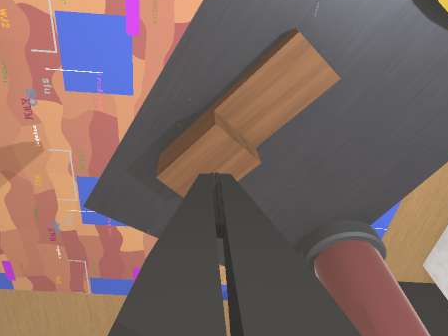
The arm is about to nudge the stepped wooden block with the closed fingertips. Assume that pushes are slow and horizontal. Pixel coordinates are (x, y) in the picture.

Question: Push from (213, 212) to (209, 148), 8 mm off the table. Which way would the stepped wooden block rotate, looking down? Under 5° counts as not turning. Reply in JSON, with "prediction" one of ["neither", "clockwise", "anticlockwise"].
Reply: {"prediction": "clockwise"}
